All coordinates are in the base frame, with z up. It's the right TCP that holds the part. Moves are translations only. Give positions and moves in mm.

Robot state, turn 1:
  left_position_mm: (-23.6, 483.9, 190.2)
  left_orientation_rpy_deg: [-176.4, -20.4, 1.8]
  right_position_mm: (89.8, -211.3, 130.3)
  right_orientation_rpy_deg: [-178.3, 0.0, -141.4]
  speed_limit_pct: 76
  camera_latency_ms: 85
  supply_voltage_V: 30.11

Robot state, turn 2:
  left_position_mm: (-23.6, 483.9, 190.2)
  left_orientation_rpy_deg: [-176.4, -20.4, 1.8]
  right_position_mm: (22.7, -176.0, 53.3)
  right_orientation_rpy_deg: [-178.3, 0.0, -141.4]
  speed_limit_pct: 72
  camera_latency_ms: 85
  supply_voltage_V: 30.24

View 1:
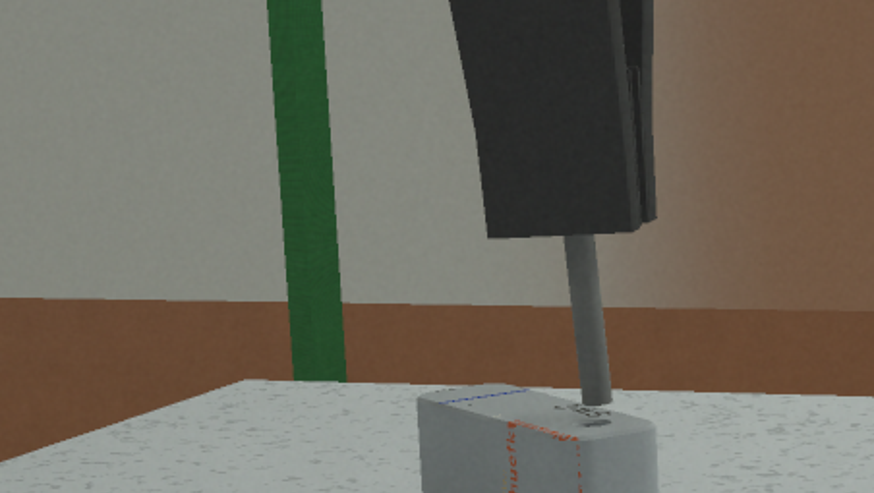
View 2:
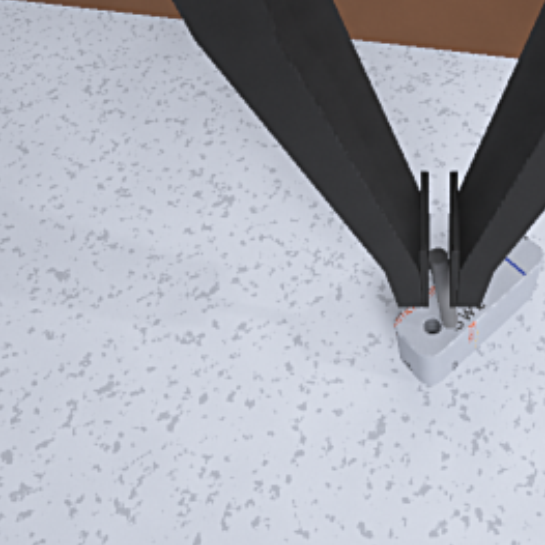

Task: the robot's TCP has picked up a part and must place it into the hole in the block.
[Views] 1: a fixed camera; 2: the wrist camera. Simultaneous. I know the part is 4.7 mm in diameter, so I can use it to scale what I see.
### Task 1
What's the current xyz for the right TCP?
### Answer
(22.7, -176.0, 53.3)

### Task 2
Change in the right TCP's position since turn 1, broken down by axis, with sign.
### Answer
(-67.1, 35.3, -77.0)

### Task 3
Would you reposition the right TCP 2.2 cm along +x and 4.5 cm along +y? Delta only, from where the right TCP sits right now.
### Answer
(22.0, 45.0, 0.0)
